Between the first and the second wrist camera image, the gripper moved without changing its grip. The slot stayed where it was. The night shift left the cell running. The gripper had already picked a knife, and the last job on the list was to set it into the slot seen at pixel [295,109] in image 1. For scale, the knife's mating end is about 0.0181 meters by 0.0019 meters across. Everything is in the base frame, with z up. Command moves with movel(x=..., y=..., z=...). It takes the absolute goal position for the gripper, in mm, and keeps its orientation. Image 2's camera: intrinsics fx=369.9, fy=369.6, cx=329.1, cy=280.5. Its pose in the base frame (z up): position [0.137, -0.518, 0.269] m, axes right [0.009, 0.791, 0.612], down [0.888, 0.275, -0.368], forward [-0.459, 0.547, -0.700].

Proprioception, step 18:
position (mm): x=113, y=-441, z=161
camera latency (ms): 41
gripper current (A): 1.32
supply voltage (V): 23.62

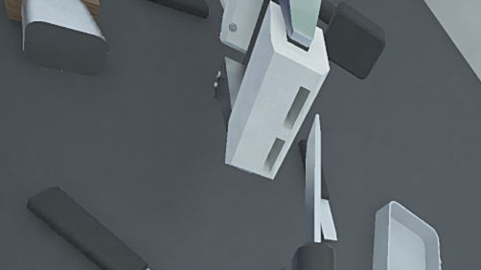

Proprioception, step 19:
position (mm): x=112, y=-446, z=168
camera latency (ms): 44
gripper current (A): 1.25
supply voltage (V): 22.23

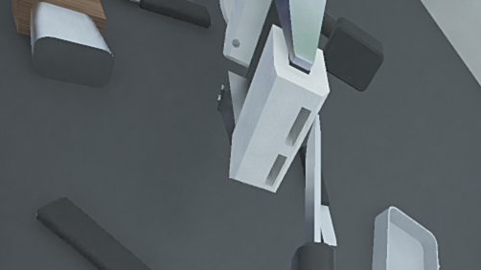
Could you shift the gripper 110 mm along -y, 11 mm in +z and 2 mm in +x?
movel(x=114, y=-556, z=179)

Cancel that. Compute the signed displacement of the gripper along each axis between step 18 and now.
x=-1, y=-5, z=7
